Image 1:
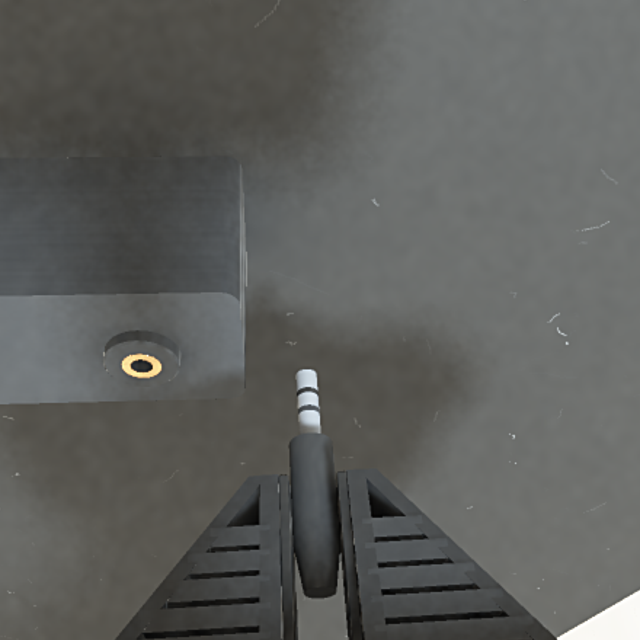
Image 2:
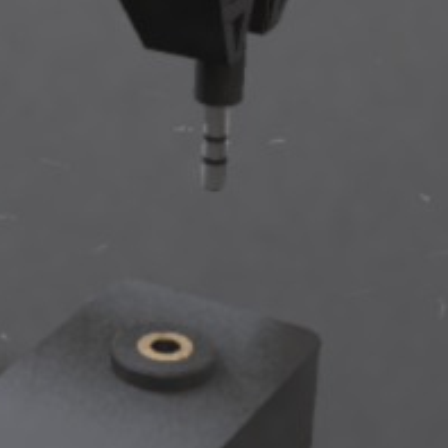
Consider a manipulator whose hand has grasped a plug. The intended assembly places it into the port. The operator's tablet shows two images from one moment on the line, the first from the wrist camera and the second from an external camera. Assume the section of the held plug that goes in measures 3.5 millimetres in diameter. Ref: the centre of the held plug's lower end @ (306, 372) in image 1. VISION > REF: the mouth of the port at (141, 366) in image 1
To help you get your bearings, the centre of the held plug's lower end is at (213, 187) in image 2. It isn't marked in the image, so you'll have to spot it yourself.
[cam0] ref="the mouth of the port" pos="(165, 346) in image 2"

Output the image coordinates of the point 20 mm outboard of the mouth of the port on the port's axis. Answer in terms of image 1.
(129, 461)
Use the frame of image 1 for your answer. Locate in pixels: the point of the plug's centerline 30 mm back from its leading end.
(316, 542)
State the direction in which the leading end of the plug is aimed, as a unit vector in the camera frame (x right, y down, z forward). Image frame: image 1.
[-0.05, -0.76, 0.65]
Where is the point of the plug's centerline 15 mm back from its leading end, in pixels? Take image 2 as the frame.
(218, 90)
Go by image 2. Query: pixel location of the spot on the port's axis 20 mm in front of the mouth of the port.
(171, 211)
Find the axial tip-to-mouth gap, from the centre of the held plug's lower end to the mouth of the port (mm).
8.8 mm
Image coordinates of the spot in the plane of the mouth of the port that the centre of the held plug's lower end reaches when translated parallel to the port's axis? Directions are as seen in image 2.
(209, 241)
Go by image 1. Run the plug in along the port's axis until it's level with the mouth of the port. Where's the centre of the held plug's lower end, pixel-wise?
(303, 333)
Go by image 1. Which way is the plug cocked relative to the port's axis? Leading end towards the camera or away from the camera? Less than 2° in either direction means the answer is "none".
none
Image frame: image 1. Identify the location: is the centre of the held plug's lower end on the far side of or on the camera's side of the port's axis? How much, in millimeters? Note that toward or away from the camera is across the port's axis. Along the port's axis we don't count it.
camera's side, 11.2 mm
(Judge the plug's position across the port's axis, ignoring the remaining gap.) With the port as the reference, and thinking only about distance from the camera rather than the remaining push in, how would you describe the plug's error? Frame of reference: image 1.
Closer to the camera than the target
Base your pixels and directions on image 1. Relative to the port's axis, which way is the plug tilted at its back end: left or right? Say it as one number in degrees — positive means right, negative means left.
0
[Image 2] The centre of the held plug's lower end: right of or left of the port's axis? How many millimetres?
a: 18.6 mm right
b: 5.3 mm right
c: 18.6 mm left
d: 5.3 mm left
b
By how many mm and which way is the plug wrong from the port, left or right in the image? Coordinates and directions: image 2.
5.3 mm right
